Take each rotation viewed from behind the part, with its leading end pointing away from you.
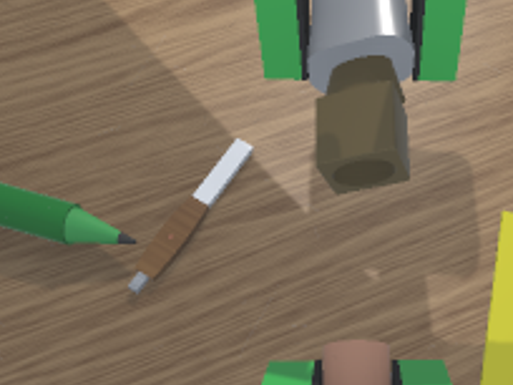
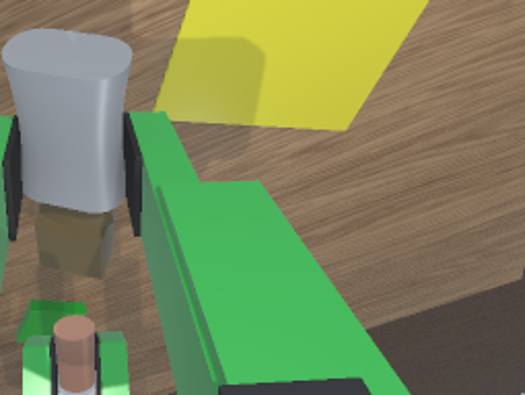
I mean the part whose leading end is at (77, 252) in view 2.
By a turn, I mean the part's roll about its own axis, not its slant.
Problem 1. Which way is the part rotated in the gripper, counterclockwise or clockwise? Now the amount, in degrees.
Clockwise, 19.0°
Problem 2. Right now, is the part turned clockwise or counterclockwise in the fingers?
Clockwise
